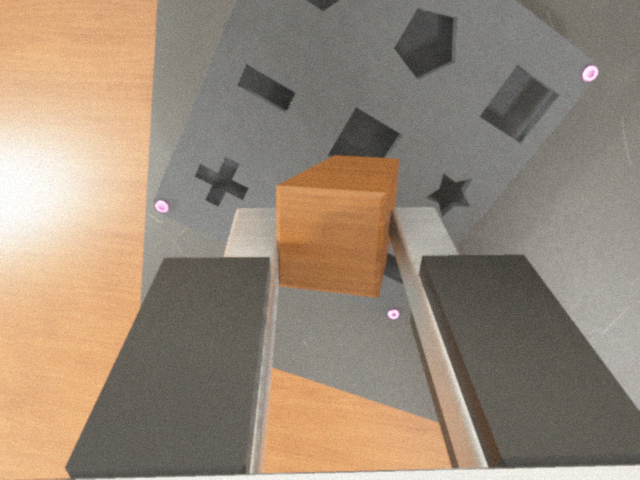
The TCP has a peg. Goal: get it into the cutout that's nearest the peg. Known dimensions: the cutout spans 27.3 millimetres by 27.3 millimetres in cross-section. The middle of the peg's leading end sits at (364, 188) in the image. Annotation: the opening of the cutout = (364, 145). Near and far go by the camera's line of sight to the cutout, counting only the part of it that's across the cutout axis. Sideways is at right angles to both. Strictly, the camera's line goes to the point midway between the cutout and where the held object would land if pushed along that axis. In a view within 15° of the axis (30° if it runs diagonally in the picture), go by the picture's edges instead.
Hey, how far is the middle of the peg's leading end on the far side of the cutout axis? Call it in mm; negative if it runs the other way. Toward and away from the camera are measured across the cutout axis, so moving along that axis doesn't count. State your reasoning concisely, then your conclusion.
Tip at (364, 188), cutout at (364, 145)
Gap along the axis ≈ 39.3 mm
Pushed straight in, it lands at (355, 160)
Its miss has a component of 10.4 px away from the camera
Scale that way ≈ 1.92 px/mm
Offset = 10.4 / 1.92 = 5.4 mm
Final answer: 5.4
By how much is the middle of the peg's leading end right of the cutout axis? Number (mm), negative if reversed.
-6.5
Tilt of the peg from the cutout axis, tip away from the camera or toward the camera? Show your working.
Tip at (364, 188)
50 mm back along its center line: (345, 216)
If it were straight, that would be at (382, 247)
The difference has a component of 37.5 px toward the camera
At about 2.82 px/mm, that's 37.5 / 2.82 = 13.3 mm
Its rear end leans asin(13.3 / 50) = 15° that way, so its tip points away from the camera
Final answer: Away
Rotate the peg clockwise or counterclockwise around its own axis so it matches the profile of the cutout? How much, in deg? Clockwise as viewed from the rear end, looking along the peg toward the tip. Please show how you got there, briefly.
Across its tip, its midline runs from (336, 186) to (393, 190)
Matched to the cutout, that would run from (340, 173) to (388, 204)
So it's rolled about 29° counterclockwise
Final answer: 29° clockwise
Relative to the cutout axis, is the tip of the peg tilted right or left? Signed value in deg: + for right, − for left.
8
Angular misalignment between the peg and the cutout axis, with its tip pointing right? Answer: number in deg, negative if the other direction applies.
8
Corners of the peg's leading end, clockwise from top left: (337, 158), (396, 161), (391, 218), (335, 214)
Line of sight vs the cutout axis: 17°
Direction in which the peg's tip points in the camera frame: [0.22, -0.29, 0.93]
